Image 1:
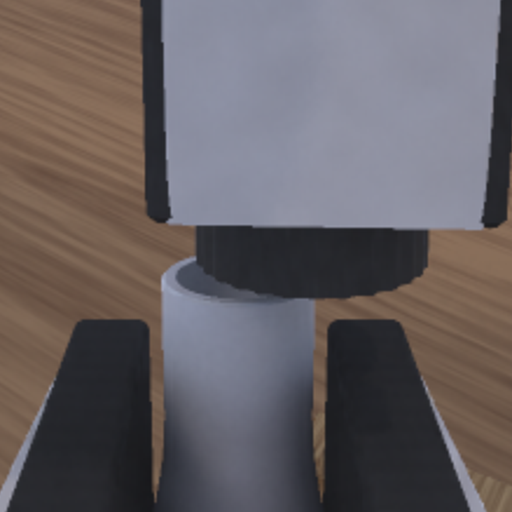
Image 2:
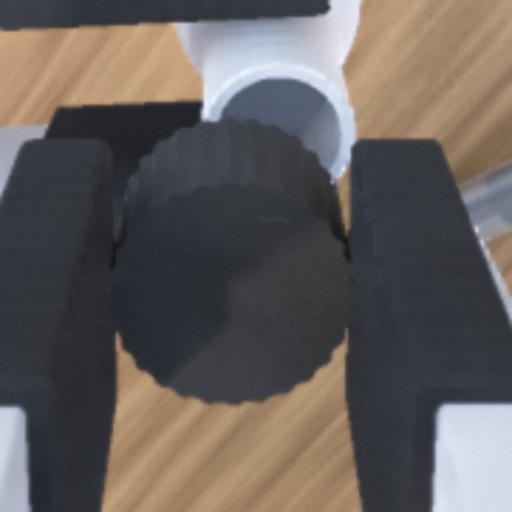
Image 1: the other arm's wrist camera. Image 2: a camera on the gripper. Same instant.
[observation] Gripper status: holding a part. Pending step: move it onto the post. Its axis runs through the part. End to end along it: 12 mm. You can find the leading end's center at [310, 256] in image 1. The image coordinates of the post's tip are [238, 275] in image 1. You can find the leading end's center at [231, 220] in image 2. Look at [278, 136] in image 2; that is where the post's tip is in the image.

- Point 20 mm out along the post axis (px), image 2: [290, 257]
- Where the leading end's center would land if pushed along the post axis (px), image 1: [310, 294]
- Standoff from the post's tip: 3.2 mm
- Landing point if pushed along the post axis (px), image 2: [231, 201]
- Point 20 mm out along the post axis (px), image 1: [238, 41]
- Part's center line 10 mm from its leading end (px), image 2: [231, 284]
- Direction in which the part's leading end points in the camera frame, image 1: [0.00, 0.97, 0.24]

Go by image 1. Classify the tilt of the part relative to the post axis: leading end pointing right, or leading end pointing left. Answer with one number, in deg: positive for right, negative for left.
0.0

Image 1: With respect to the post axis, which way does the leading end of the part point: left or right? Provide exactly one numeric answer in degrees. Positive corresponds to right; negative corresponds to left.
0.0

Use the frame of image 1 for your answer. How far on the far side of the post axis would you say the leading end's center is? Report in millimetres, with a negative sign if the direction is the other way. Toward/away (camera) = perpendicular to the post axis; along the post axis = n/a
-4.2
